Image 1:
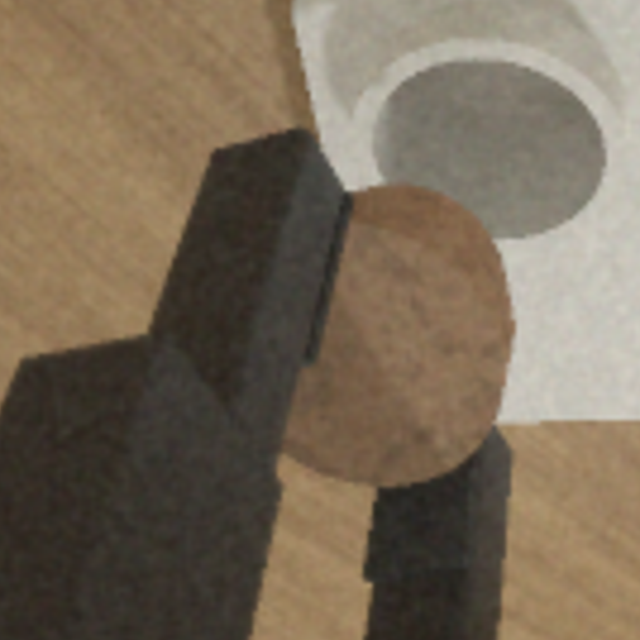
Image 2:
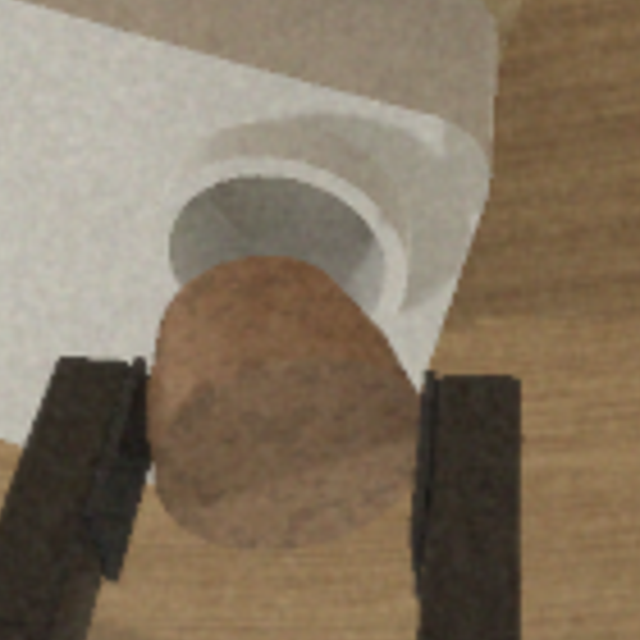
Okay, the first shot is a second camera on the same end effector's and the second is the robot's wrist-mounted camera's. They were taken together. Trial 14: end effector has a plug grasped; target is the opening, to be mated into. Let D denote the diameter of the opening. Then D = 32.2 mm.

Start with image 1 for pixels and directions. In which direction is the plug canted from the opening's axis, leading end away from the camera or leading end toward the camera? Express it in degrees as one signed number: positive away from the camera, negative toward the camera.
+19
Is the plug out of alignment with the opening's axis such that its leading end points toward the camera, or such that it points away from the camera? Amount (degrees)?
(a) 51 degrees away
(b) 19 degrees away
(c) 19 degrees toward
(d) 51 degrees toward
b
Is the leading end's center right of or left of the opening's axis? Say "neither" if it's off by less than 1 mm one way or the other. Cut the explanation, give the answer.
Left
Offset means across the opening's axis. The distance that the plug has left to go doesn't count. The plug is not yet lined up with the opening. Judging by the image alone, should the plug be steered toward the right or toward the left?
Toward the right
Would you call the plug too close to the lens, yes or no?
No
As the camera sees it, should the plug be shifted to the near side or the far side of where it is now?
the near side
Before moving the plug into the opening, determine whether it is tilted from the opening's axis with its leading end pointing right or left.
Right
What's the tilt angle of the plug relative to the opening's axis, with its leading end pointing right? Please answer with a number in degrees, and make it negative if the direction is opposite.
+8
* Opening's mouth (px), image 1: (488, 153)
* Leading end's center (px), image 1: (406, 277)
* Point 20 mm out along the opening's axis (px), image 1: (472, 252)
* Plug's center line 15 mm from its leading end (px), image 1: (375, 328)
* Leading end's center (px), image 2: (254, 331)
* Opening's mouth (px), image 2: (276, 265)
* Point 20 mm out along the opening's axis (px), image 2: (254, 356)
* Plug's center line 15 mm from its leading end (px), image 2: (279, 412)
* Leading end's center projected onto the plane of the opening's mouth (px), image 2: (282, 222)
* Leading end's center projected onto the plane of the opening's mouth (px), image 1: (431, 158)
